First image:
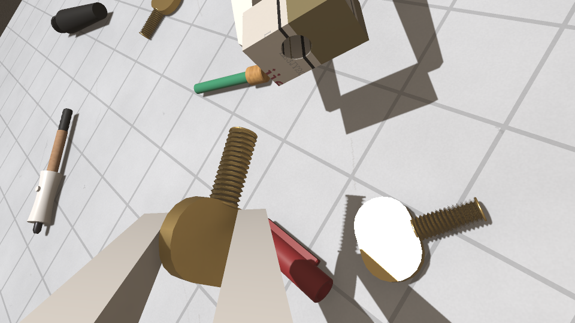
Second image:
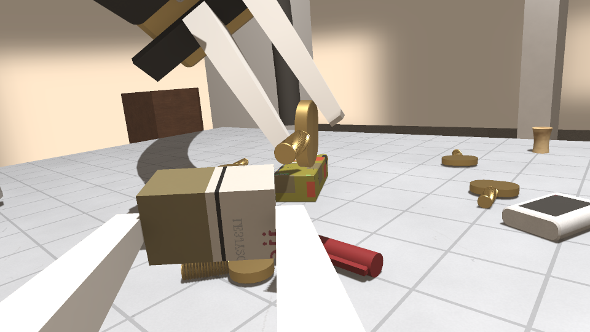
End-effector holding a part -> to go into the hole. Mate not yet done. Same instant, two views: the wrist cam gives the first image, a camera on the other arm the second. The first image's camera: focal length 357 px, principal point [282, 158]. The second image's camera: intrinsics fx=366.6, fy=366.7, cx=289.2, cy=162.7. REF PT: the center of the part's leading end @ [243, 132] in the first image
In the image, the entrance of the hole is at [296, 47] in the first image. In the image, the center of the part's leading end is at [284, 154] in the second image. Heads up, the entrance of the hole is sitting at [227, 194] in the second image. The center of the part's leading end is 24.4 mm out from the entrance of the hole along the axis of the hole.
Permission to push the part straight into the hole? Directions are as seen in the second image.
No. Tilt the part's tail end 21° left, pivoting on its tip. Shift the part 16.2 mm left and 5.5 mm away from the camera. Then slide it straight in.
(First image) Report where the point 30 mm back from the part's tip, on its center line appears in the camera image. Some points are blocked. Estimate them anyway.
[211, 243]
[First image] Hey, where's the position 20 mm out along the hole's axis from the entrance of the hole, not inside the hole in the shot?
[301, 100]
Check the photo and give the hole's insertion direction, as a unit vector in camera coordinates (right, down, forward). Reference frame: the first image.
[-0.05, -0.85, 0.52]
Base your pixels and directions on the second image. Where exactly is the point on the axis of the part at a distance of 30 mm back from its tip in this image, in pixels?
[307, 133]
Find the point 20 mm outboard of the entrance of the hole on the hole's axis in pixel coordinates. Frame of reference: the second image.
[234, 169]
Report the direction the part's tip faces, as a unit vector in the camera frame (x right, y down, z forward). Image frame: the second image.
[-0.31, 0.30, -0.90]
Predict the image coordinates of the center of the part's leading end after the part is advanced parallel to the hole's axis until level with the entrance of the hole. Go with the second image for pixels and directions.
[287, 181]
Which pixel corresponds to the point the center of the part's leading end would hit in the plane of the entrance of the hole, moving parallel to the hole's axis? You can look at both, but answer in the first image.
[244, 67]
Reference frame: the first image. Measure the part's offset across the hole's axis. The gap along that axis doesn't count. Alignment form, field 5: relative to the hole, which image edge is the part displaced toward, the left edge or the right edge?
Left edge
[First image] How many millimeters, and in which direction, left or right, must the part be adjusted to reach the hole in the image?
15.6 mm, right
